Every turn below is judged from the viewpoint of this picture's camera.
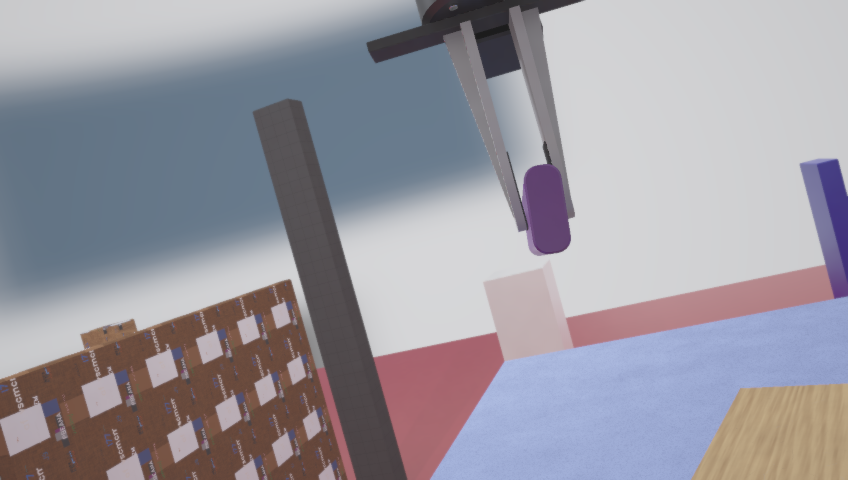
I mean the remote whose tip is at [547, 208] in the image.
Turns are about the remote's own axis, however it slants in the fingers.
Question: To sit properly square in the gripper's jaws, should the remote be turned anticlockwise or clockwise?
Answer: anticlockwise
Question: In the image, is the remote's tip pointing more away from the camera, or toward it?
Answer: toward
